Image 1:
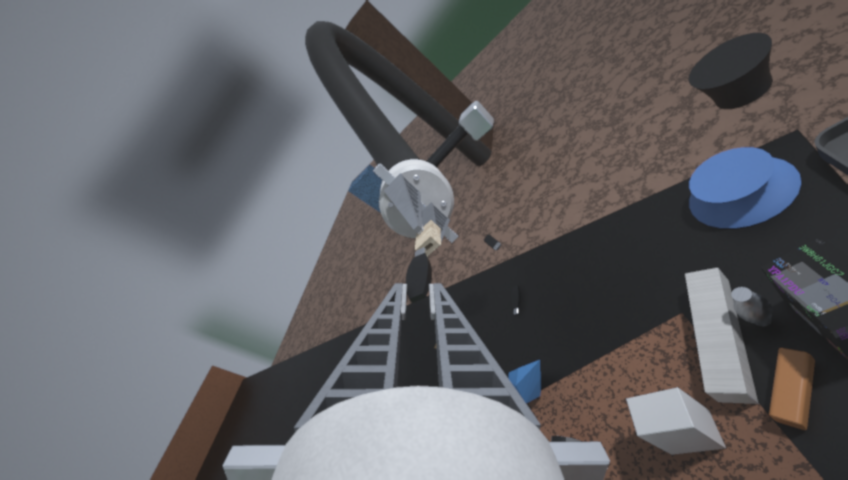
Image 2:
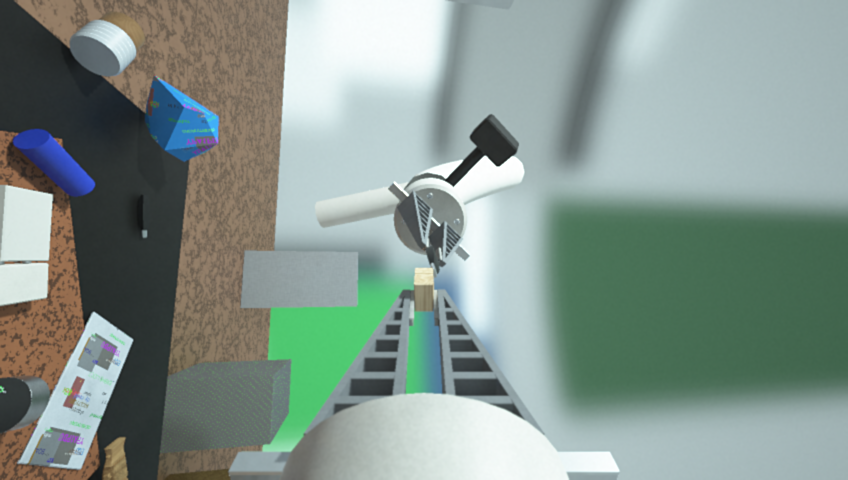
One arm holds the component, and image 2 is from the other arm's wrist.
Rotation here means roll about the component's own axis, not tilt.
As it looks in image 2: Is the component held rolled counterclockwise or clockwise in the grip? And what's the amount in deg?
Clockwise, 28°
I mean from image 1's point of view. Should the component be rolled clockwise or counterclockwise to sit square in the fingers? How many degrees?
Clockwise, 28°
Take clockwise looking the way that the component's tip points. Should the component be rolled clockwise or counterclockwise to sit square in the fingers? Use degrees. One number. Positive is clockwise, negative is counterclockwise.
+28
